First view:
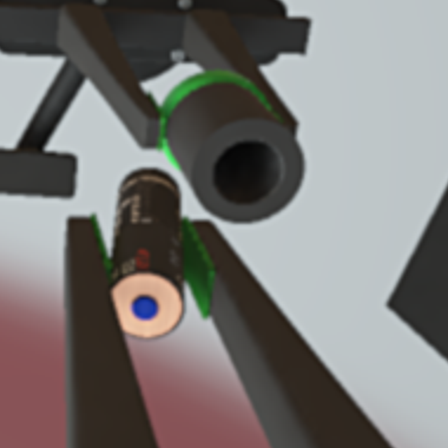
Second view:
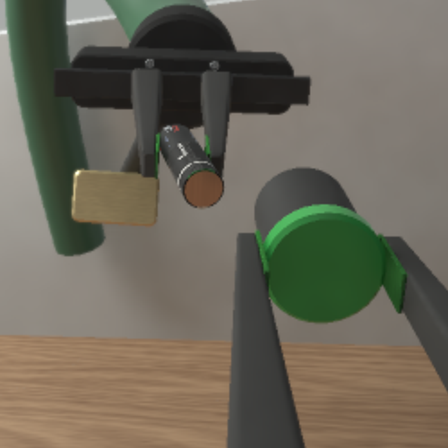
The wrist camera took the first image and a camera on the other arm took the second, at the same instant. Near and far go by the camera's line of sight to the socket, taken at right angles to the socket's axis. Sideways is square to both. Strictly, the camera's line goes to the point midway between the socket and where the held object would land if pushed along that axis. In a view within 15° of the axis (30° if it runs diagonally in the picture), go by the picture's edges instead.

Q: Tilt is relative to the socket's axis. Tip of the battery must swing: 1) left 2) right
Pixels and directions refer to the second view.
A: 1

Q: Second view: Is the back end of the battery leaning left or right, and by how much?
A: Left, 10°

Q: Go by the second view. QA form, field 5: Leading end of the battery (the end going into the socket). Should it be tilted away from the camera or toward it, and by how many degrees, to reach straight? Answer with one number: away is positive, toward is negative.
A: -4°

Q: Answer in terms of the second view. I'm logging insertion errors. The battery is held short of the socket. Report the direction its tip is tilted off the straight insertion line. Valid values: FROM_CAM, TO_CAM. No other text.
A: FROM_CAM
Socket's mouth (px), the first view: (248, 172)
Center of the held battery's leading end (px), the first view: (149, 195)
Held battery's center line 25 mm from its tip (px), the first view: (147, 244)
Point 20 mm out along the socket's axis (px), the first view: (272, 205)
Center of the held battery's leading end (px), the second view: (203, 189)
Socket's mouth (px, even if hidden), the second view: (301, 211)
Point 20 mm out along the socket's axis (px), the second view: (291, 187)
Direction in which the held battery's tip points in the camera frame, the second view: [0.18, 0.34, -0.92]
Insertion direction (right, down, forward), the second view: [-0.02, 0.33, -0.94]
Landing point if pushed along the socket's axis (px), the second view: (205, 214)
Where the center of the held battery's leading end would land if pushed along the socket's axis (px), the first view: (133, 161)
